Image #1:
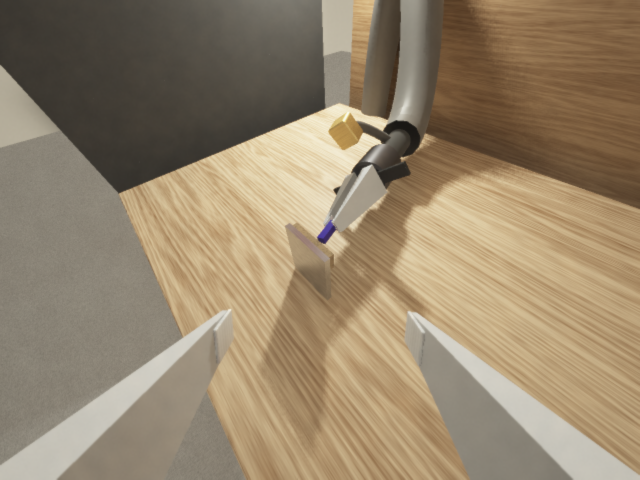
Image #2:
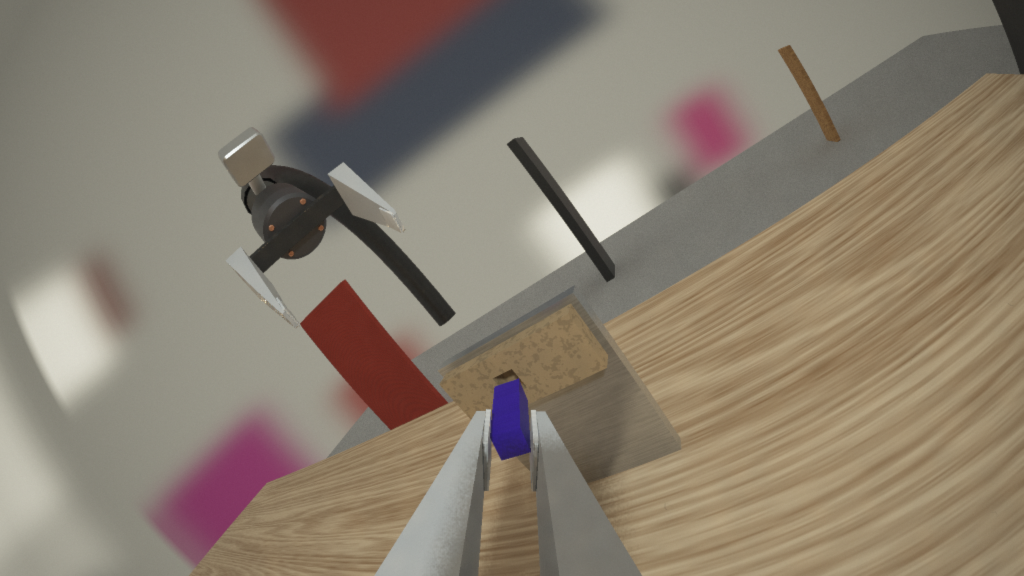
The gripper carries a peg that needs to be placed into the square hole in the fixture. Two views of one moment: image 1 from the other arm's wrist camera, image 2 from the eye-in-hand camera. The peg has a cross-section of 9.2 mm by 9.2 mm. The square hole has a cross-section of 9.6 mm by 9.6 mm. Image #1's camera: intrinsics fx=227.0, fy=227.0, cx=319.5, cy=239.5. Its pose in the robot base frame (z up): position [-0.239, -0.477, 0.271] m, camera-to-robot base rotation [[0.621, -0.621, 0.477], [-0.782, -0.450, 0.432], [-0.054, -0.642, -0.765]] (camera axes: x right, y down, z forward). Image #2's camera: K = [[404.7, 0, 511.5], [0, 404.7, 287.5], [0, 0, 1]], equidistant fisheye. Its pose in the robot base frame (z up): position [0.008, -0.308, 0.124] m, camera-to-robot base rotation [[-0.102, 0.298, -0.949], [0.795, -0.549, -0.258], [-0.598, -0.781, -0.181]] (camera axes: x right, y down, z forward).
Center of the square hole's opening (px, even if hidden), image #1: [317, 246]
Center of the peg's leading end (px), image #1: [321, 240]
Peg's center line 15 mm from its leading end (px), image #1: [327, 232]
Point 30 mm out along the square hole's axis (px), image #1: [336, 232]
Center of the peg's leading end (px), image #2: [511, 393]
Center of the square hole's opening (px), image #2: [509, 383]
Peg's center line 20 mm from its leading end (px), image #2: [510, 423]
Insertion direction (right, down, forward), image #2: [0.25, -0.39, 0.89]
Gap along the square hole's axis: 8.5 mm
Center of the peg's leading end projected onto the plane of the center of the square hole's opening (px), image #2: [516, 379]
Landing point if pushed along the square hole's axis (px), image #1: [315, 244]

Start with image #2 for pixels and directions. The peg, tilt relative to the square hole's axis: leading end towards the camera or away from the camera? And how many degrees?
14.7 degrees away

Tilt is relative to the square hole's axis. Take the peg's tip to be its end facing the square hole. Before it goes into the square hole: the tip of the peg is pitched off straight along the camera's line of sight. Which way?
Away from the lens

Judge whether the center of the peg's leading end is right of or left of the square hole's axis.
Right

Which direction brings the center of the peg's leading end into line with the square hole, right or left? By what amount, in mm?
2.0 mm left

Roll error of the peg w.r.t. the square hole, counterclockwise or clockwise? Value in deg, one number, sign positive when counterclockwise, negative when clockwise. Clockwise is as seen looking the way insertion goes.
-16.2

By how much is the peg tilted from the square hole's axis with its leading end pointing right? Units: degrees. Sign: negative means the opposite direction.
-9.9

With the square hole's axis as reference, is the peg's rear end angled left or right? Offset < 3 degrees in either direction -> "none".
Right

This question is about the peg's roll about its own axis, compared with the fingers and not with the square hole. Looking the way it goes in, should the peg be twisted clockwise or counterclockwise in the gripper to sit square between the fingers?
It should be twisted clockwise in the gripper.

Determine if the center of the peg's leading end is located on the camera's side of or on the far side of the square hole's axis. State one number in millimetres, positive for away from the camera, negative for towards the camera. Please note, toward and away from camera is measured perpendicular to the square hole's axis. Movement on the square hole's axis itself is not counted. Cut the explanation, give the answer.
-2.9

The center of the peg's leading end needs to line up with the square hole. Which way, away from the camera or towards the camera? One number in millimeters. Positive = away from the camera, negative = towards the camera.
+2.9

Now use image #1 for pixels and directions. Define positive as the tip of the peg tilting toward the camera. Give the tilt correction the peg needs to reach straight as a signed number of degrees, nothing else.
-9.9

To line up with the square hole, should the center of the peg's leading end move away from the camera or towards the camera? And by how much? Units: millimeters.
1.9 mm towards

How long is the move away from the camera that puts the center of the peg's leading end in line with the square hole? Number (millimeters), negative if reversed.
-1.9

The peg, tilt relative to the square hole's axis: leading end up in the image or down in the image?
Down

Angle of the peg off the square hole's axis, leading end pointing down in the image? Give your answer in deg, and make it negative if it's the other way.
+14.7
